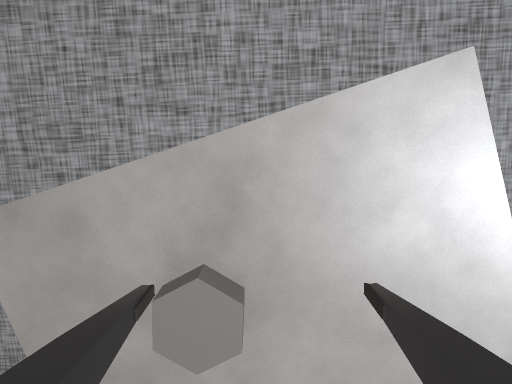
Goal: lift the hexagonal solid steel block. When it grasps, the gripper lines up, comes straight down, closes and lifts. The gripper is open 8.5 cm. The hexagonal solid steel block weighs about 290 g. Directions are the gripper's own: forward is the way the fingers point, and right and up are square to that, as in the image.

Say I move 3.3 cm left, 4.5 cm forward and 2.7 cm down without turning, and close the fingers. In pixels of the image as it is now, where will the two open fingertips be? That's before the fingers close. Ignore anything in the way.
(125, 299) and (276, 298)

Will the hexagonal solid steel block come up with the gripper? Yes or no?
Yes
